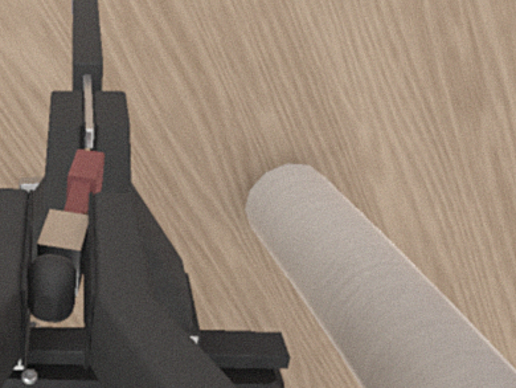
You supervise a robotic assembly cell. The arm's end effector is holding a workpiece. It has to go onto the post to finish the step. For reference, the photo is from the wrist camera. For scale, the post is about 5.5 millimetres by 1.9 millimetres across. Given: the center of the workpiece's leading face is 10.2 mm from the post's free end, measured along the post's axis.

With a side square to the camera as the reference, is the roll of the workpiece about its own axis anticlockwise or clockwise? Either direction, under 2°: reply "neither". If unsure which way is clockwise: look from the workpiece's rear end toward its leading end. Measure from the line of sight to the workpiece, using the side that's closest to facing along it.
anticlockwise
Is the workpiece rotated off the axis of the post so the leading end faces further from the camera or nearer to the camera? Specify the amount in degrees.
0°
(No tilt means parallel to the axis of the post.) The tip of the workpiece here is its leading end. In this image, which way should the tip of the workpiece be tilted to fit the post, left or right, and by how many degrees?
Left, 11 degrees
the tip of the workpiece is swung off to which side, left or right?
right
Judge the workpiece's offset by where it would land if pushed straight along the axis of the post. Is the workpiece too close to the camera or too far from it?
Too far
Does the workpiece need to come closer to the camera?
Yes.
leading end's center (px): (89, 168)
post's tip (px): (89, 139)
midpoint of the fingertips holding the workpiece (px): (59, 228)
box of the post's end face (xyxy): [87, 131, 91, 147]
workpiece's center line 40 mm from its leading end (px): (56, 274)
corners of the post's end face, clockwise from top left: (87, 131), (91, 131), (90, 147), (87, 147)
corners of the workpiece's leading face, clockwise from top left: (77, 148), (104, 152), (101, 187), (75, 183)
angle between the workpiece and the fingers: 12°
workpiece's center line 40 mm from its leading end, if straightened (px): (93, 274)
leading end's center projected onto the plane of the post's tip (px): (89, 147)
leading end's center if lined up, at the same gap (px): (90, 160)
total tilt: 11°
